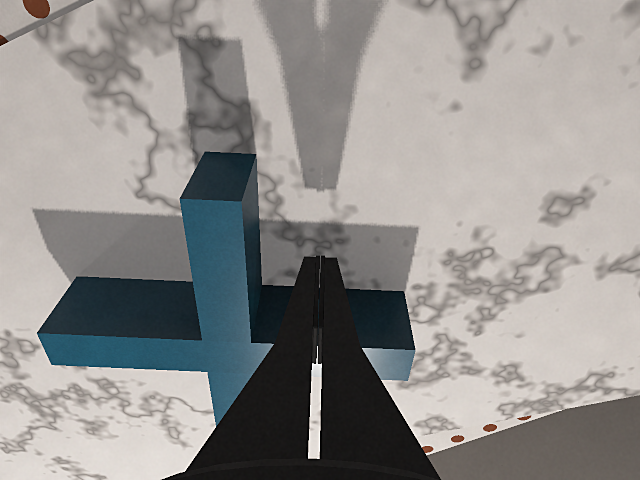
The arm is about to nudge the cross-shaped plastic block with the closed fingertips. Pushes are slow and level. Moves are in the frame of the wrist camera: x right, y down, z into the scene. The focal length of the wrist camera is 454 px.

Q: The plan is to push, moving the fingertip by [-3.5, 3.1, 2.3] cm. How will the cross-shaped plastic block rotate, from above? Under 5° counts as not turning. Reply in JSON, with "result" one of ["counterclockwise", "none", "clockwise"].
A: {"result": "none"}

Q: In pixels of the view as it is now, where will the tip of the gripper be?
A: [225, 350]

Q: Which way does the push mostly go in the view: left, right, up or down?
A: left

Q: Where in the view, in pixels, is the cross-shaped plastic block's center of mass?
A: [235, 326]

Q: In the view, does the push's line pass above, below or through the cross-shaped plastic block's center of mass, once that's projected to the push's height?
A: Through it

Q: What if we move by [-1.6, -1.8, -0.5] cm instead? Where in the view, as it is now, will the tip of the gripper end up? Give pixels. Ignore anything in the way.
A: [268, 217]
